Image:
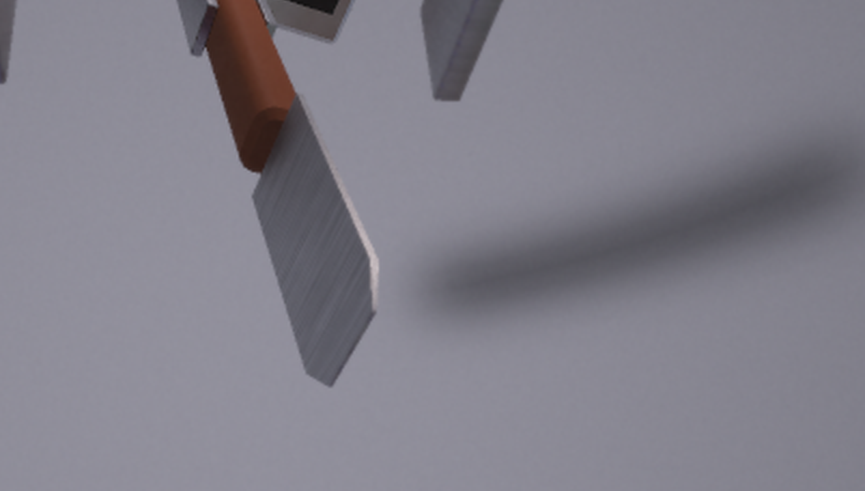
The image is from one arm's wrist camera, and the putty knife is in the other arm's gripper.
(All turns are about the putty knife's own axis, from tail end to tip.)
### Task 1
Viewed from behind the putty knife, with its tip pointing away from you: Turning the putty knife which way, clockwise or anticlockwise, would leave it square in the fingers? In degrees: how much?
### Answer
0°
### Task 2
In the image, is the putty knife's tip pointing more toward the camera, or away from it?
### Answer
toward
